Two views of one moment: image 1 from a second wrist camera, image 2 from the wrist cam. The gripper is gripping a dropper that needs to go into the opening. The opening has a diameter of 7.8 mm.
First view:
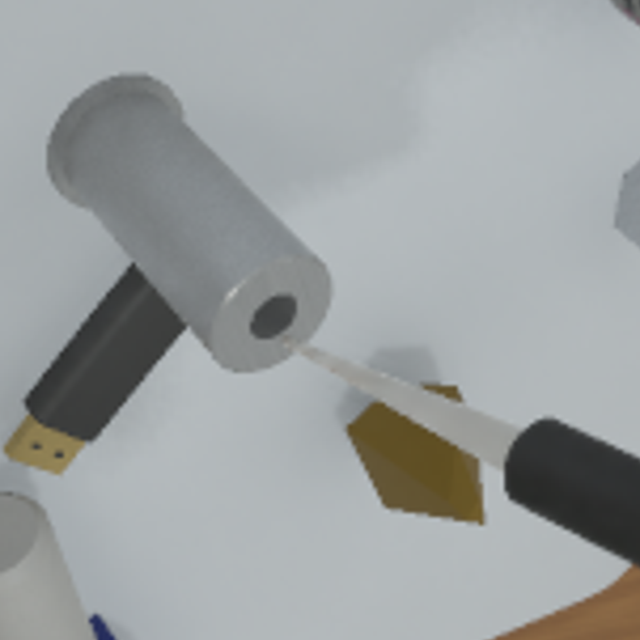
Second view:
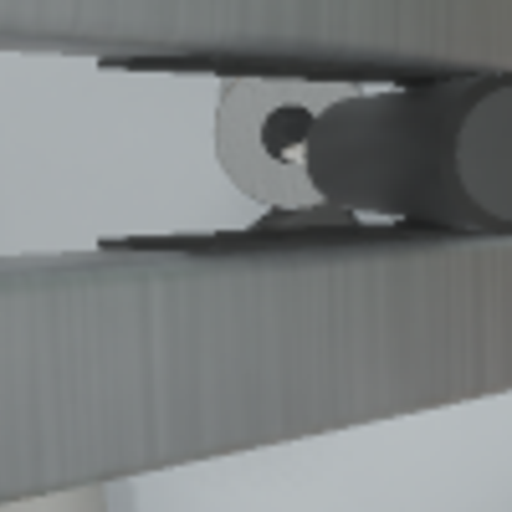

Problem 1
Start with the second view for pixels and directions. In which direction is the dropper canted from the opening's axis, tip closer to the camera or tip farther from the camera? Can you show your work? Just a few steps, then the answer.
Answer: Tip at (287, 153)
50 mm back along its center line: (360, 153)
If it were straight, that would be at (291, 308)
The difference has a component of 142.9 px closer to the camera
At about 9.78 px/mm, that's 142.9 / 9.78 = 14.6 mm
Its rear end leans asin(14.6 / 50) = 17° that way, so its tip points farther from the camera
=> farther

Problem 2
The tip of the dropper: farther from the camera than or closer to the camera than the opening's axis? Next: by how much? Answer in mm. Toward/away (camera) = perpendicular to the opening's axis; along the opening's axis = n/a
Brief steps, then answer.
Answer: The second view: tip at (287, 153), opening at (291, 134)
The first view: tip at (285, 340), opening at (274, 317)
Let g be the gap along the axis, d the offset away from the second view's camera, and s the offset to the right in the second view
s ≈ -0.5 mm
In the second view it looks 2.4 mm out along the axis: 0.29 g + 0.96 d = 2.4
In the first view it looks 3.4 mm out along the axis: 0.78 g + 0.57 d + 0.26 s = 3.4
Solving: g = 3.5 mm, d = 1.5 mm
=> 1.5 mm farther

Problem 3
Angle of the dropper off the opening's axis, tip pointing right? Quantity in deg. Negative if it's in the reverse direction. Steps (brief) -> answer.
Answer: Tip at (287, 153)
50 mm back along its center line: (360, 153)
If it were straight, that would be at (291, 308)
The difference has a component of 73.2 px right
At about 10.1 px/mm, that's 73.2 / 10.1 = 7.2 mm
Its rear end leans asin(7.2 / 50) = 8° that way, so its tip points left
=> -8
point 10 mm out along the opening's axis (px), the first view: (312, 359)
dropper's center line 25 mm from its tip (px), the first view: (403, 397)
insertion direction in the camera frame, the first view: [-0.63, -0.67, 0.39]
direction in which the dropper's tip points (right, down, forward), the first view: [-0.73, -0.39, 0.55]
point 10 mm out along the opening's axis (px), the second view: (291, 158)
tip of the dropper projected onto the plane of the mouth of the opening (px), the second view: (287, 145)
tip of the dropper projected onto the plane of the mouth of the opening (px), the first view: (271, 325)

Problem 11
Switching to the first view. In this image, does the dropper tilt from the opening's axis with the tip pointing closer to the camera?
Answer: no
